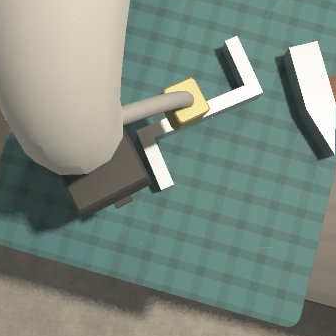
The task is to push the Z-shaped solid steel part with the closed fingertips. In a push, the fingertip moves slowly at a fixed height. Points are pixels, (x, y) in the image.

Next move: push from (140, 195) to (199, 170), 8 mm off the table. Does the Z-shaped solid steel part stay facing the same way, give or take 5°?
No.
